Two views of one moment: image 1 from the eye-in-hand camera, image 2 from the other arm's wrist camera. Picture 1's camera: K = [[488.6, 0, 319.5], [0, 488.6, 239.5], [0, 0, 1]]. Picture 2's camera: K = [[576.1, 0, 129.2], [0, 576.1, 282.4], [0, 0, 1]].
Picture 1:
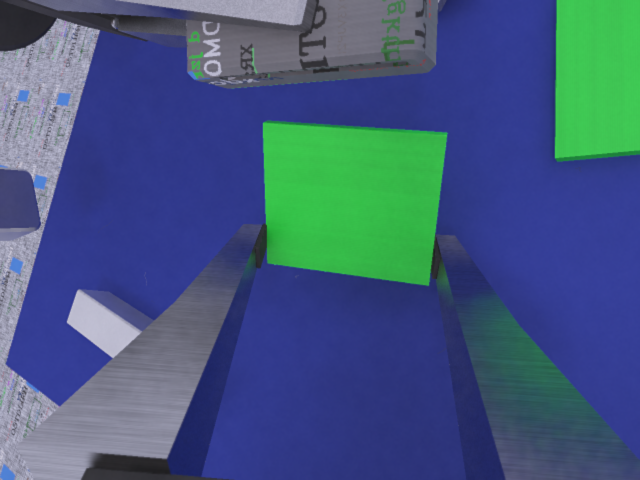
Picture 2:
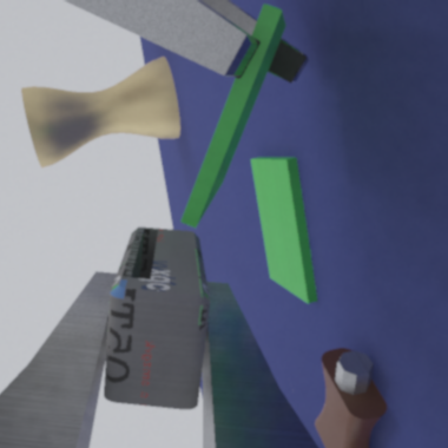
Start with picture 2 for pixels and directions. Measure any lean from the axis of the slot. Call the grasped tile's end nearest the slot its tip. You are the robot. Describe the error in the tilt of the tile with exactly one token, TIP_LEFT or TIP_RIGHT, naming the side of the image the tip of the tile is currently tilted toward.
TIP_LEFT
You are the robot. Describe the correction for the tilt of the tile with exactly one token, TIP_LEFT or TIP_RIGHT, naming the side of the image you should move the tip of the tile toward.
TIP_RIGHT
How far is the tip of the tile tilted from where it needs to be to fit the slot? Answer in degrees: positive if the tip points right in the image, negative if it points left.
-15°
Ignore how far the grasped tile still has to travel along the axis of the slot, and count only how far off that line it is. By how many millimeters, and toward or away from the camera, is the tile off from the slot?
8 mm away from the camera.
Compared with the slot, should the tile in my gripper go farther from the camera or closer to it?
It should go closer to the camera.
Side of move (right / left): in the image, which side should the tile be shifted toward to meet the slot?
Left
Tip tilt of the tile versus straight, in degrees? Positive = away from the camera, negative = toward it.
+7°
